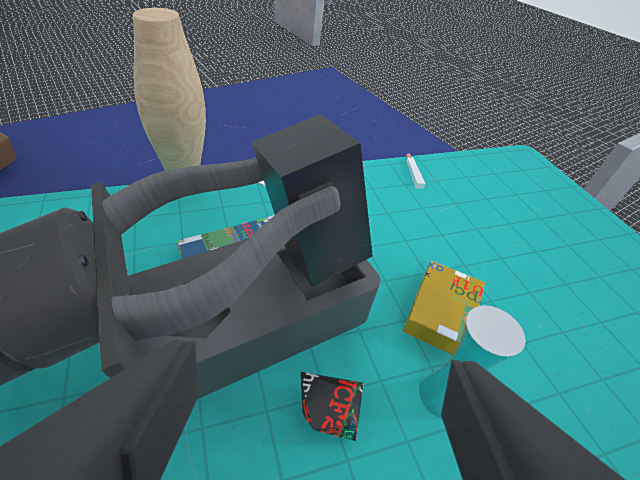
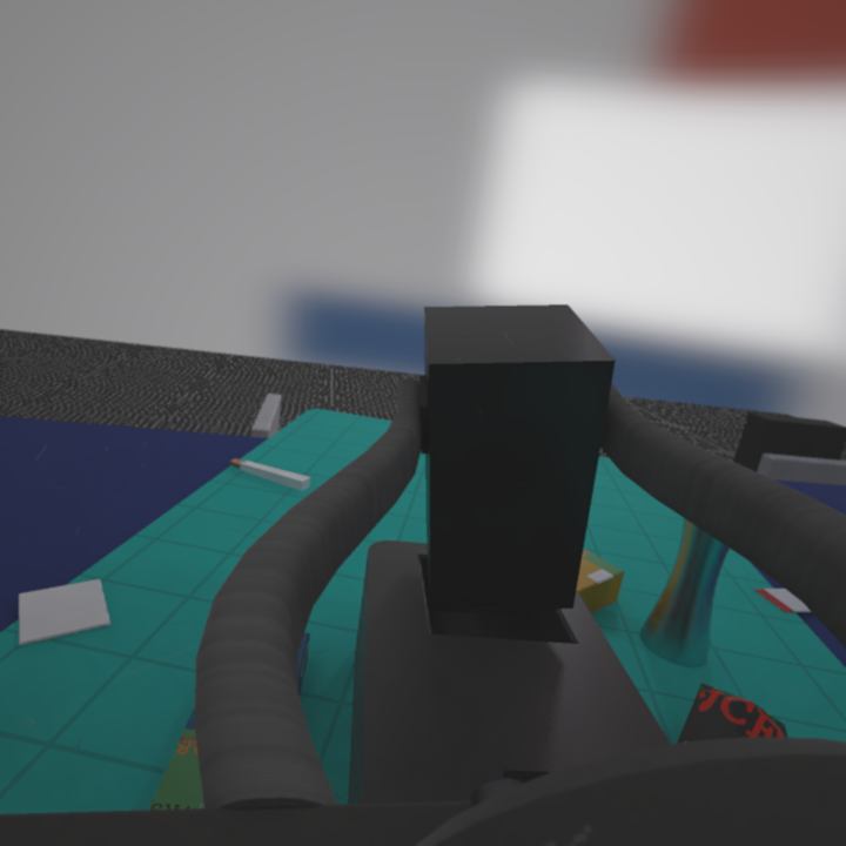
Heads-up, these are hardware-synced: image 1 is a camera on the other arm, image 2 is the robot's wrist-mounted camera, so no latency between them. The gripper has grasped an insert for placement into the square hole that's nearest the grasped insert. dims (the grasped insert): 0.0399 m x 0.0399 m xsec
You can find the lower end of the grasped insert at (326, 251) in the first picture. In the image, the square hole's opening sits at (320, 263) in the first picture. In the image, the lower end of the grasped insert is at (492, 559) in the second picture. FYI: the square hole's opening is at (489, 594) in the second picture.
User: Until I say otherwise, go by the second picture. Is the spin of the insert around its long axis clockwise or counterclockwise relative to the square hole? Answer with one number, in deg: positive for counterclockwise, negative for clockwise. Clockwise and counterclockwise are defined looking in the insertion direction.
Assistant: -3
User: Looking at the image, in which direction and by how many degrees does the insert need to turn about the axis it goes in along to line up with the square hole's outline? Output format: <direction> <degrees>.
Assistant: counterclockwise 3
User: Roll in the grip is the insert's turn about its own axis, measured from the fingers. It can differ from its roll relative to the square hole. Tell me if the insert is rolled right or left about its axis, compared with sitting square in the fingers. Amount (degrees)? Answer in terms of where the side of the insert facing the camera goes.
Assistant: 0°
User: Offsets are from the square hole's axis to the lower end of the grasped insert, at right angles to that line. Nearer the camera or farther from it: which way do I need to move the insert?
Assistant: Nearer the camera.
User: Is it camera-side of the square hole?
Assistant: No.
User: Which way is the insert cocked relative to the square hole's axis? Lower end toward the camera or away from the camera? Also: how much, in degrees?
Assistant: away, 15°
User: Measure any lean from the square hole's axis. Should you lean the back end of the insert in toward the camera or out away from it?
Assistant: away
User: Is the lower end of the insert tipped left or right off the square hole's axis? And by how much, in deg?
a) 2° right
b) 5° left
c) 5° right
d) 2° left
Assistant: c
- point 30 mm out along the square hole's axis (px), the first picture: (325, 229)
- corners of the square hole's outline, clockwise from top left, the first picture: (276, 251), (331, 233), (364, 276), (307, 299)
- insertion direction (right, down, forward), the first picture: [-0.09, 0.70, 0.71]
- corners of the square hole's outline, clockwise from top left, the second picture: (420, 555), (534, 565), (574, 641), (432, 631)
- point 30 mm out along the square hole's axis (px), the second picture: (507, 505)
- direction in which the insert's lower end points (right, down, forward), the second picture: [0.01, 0.88, 0.48]
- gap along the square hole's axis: 9.8 mm
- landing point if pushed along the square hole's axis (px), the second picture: (486, 587)
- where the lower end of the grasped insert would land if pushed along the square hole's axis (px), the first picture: (325, 261)
